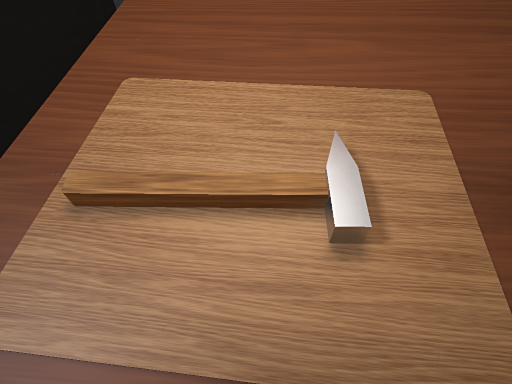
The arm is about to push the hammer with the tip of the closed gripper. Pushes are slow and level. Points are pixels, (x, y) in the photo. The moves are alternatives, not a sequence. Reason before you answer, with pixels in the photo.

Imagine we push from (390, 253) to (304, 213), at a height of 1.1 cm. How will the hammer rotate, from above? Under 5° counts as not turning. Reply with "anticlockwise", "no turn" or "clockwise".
Center of mass: (322, 191)
Looking along the push, its line passes 2.3 cm left of the center of mass.
Pushing on the left turns it clockwise.
Answer: clockwise

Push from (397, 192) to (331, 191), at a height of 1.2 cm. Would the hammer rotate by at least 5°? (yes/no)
Center of mass: (322, 191)
Looking along the push, its line passes 0.1 cm left of the center of mass.
That leaves almost no lever to turn it.
Answer: no
